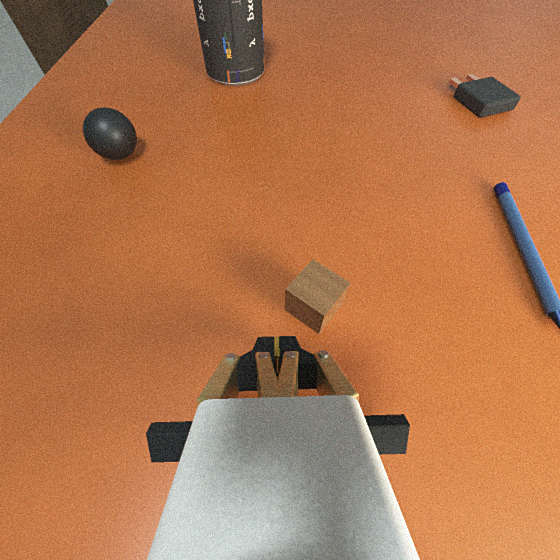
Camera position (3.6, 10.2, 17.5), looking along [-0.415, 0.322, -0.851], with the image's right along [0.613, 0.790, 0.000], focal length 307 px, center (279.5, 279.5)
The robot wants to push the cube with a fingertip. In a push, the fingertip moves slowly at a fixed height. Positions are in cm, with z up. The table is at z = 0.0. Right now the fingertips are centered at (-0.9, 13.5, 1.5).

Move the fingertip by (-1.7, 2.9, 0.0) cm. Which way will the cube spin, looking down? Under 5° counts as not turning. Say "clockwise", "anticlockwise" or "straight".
clockwise
